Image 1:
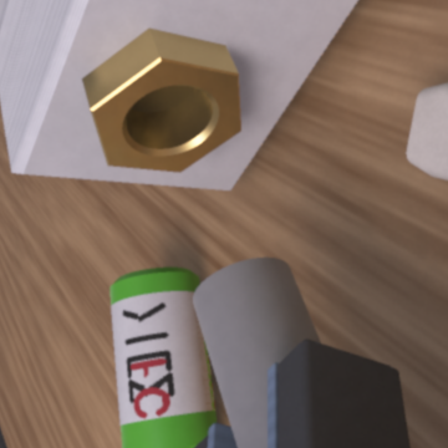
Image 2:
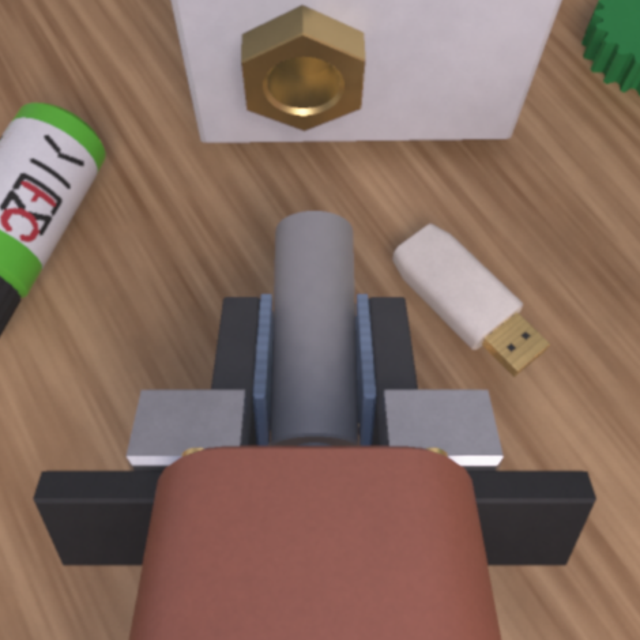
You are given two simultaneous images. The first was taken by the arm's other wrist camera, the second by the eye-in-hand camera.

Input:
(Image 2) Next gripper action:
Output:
Move the held tube 1.9 mm to the left and 1.0 mm nearer to the camera. Then push it straight in.
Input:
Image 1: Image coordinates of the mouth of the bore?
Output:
(171, 122)
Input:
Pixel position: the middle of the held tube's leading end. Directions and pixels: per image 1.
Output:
(242, 286)
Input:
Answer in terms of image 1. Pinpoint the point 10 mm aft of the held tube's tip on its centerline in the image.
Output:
(261, 338)
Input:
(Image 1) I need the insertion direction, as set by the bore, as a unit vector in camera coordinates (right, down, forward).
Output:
[-0.33, -0.76, 0.55]
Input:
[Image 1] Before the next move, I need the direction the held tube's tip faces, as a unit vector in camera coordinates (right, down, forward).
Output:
[-0.33, -0.77, 0.54]
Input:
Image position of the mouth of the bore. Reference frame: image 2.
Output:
(303, 87)
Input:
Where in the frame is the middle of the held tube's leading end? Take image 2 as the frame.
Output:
(314, 232)
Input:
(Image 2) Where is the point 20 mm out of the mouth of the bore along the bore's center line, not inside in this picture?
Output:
(304, 151)
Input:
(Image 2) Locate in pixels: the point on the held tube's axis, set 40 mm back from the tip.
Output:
(314, 400)
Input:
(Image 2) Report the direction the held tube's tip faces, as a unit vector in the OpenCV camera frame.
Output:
[0.00, -0.90, 0.43]
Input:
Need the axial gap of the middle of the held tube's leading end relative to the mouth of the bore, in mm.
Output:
42.1 mm
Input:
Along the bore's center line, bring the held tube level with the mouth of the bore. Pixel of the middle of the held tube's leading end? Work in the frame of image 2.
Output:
(311, 89)
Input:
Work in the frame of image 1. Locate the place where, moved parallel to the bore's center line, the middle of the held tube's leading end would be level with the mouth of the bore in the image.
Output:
(179, 116)
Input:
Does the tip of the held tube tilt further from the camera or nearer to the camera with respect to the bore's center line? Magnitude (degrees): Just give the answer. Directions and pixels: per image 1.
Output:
Nearer, 1 deg
